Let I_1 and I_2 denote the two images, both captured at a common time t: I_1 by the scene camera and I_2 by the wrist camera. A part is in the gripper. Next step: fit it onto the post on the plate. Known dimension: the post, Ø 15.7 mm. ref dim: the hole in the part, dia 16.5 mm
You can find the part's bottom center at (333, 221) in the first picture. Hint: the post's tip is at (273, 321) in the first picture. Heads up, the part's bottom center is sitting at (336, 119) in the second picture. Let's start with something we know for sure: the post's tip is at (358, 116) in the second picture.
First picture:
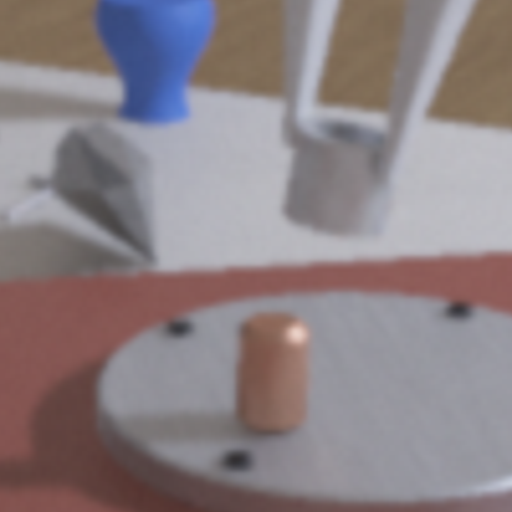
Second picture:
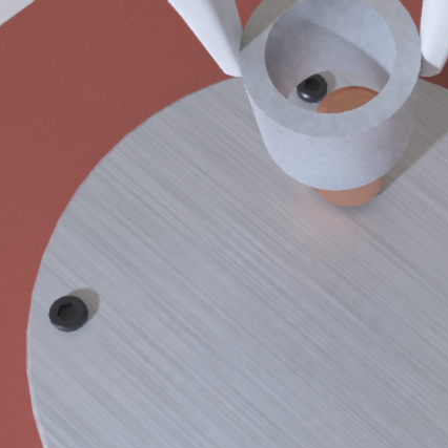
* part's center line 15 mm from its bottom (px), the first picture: (347, 155)
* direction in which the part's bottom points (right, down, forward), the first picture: [-0.15, 0.93, 0.32]
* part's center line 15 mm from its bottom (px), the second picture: (332, 72)
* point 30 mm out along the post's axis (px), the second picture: (379, 7)
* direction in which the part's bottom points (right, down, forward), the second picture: [0.00, 0.25, 0.97]
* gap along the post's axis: 21 mm
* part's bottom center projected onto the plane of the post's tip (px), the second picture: (327, 181)
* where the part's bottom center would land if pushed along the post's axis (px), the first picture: (331, 310)
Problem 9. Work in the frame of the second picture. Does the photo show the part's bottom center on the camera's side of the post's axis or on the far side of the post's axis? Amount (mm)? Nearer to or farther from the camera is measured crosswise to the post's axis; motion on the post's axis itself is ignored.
14 mm to the camera's side
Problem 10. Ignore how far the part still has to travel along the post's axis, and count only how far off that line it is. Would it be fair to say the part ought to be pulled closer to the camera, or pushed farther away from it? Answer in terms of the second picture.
pushed
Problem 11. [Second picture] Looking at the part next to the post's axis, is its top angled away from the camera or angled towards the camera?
towards
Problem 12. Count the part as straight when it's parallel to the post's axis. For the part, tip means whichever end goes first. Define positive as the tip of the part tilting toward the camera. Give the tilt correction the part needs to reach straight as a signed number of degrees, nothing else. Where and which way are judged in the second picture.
8
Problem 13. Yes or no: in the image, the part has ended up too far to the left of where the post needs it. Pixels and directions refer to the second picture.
Yes
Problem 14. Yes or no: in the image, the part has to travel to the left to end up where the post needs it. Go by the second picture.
No
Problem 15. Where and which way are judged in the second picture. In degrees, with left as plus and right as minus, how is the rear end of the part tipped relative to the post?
+6°
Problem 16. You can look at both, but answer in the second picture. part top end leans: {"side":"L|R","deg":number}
{"side":"L","deg":6}
